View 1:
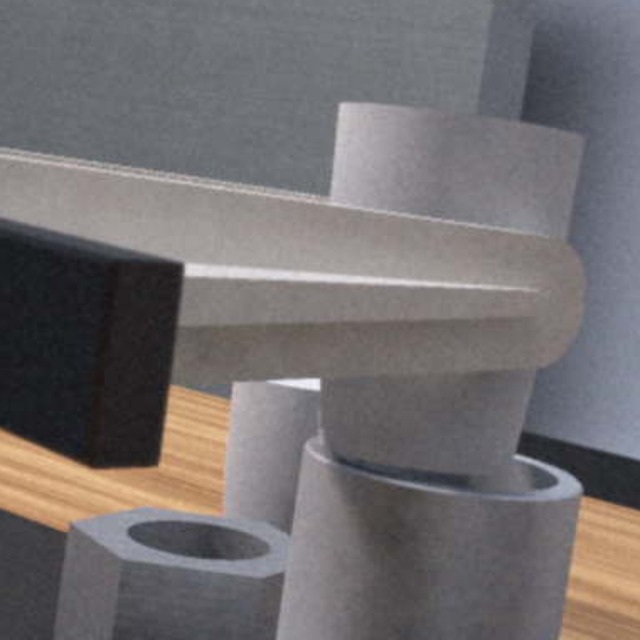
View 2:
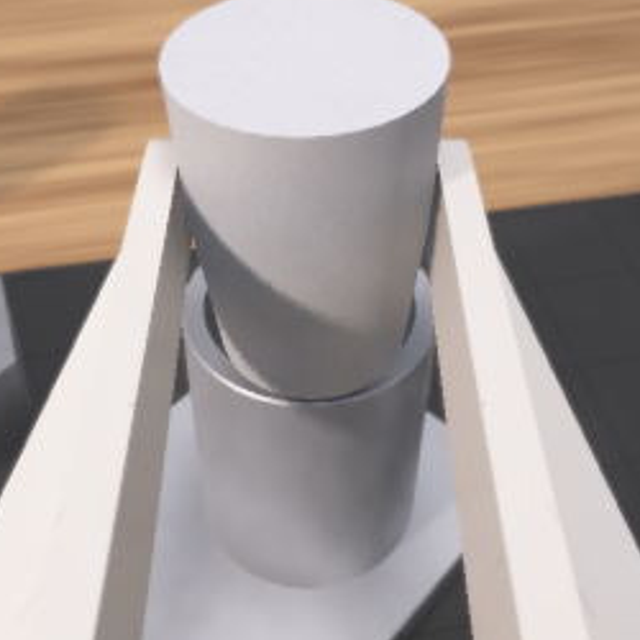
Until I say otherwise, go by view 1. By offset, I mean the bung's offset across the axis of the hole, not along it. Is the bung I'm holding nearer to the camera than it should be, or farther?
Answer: It's nearer than it should be.
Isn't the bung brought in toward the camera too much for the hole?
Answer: Yes
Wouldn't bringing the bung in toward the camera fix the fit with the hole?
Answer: No
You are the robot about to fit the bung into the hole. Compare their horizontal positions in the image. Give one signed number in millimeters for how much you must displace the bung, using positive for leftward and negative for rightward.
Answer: -4 mm
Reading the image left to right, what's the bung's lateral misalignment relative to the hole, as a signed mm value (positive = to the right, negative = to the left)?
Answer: -4 mm
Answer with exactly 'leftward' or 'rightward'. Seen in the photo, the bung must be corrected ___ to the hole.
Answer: rightward
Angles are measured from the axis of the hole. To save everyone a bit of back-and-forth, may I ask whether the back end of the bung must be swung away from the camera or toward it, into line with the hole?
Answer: Toward
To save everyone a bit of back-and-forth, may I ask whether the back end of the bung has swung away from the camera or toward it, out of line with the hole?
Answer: Away
